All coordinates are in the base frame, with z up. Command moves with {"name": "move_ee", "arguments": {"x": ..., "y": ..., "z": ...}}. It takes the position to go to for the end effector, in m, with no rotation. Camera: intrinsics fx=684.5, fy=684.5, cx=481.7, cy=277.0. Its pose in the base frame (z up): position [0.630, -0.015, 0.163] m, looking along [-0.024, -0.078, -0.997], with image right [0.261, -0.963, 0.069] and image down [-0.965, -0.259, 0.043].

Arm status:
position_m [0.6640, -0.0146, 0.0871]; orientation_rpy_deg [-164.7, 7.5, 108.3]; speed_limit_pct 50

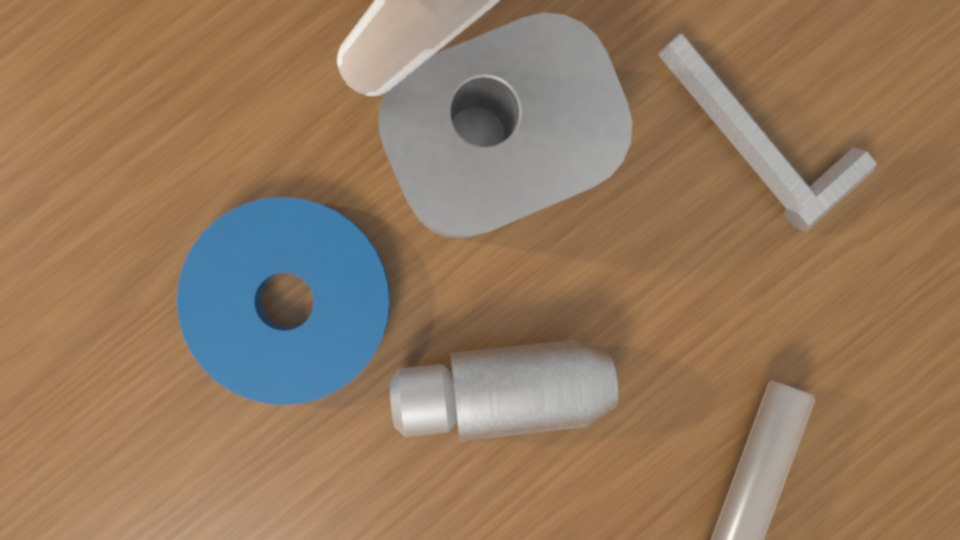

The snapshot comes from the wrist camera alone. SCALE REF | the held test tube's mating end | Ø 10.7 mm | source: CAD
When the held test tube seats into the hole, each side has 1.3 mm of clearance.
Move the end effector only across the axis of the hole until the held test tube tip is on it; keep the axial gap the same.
{"name": "move_ee", "arguments": {"x": 0.6646, "y": -0.0360, "z": 0.0871}}

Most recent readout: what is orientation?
[-164.7, 7.5, 108.3]

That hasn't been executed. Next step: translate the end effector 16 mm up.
{"name": "move_ee", "arguments": {"x": 0.6640, "y": -0.0146, "z": 0.1031}}
